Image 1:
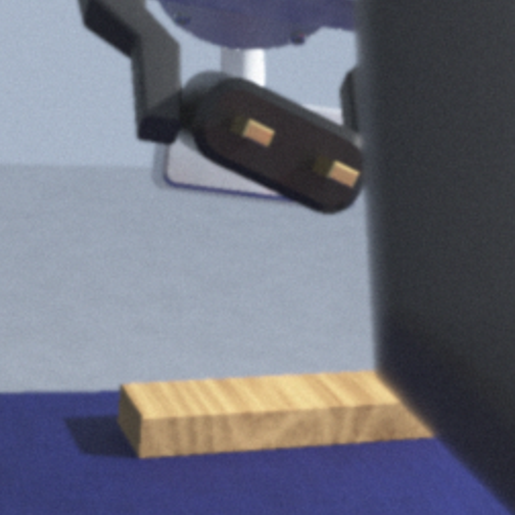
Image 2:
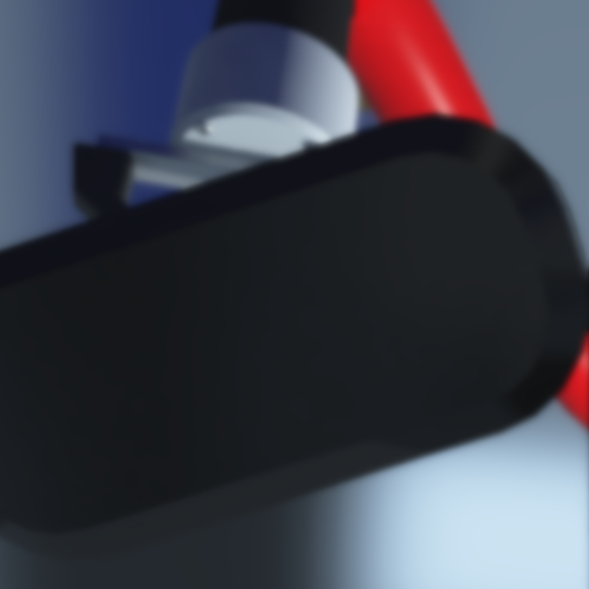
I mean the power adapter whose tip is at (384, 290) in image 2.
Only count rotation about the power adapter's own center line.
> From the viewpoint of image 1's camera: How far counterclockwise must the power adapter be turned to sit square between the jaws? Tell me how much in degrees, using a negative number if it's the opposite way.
17
